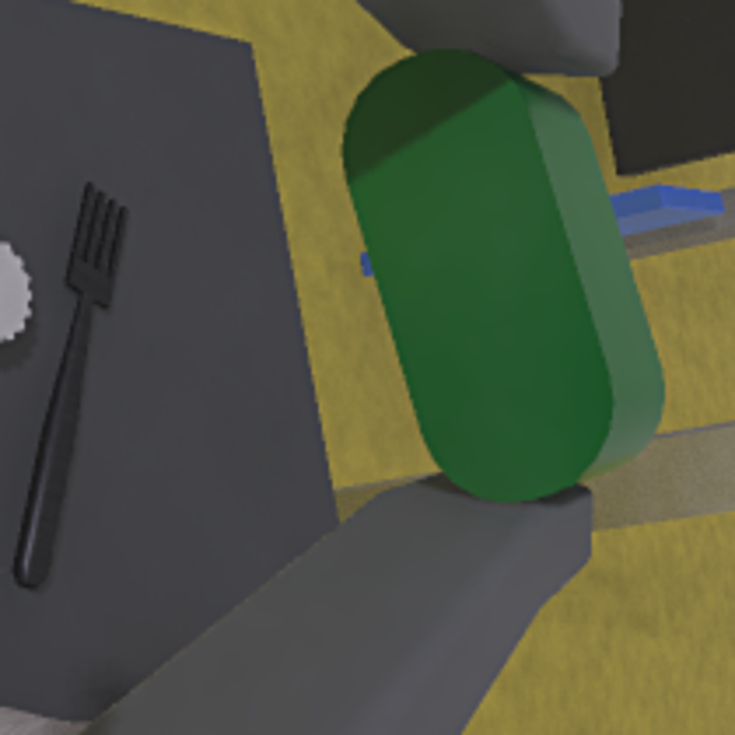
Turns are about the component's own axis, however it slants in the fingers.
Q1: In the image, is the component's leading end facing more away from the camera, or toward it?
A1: Away
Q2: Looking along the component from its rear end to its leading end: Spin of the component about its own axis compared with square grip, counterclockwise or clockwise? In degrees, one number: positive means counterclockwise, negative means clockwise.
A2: 21.2
